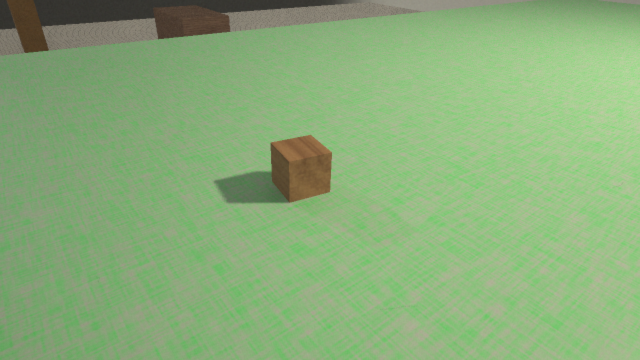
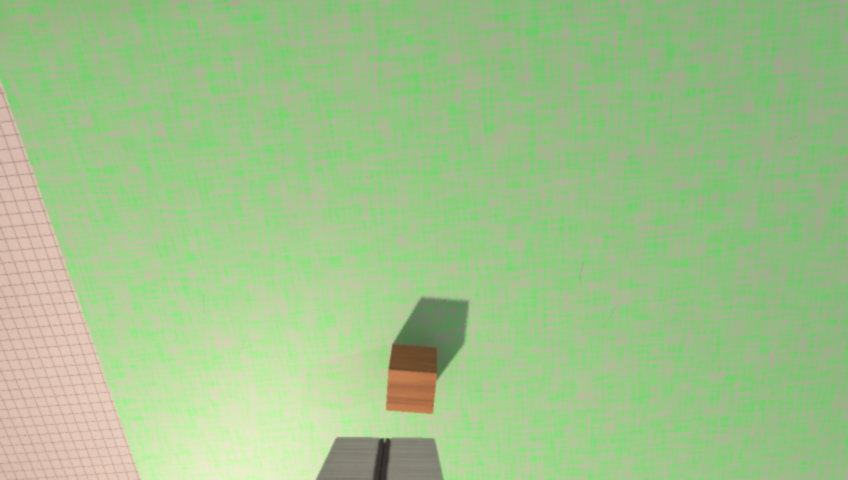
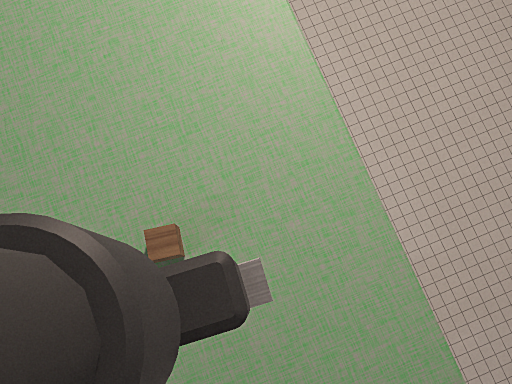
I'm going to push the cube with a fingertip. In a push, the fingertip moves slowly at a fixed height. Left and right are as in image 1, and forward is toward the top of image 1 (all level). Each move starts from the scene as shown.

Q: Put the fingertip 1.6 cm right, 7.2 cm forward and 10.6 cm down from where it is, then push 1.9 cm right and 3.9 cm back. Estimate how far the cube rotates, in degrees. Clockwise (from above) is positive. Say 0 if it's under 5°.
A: 0

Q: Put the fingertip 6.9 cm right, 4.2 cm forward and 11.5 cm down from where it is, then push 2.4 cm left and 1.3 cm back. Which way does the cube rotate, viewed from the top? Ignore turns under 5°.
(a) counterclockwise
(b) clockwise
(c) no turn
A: c
